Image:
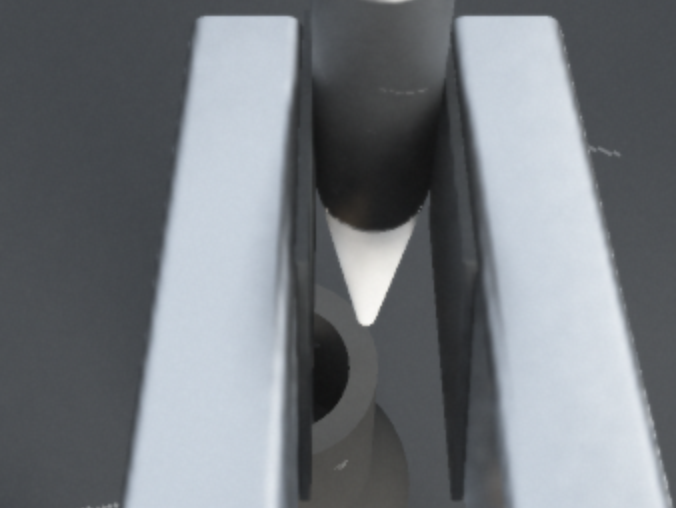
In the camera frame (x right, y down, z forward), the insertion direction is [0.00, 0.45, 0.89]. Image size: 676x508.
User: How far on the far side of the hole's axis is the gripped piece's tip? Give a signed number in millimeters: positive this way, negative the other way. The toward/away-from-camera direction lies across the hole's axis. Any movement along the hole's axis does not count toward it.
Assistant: 3.7

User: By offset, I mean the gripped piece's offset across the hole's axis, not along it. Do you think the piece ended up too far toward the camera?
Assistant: No

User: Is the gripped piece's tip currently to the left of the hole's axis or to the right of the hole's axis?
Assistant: right

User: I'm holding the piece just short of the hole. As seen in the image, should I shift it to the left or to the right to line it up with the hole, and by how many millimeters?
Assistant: To the left, 9.4 mm
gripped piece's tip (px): (366, 316)
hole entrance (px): (285, 367)
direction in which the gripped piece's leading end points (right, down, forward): [0.00, 0.45, 0.89]
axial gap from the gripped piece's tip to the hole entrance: 6.6 mm
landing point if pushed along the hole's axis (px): (365, 335)
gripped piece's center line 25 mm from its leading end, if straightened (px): (370, 234)
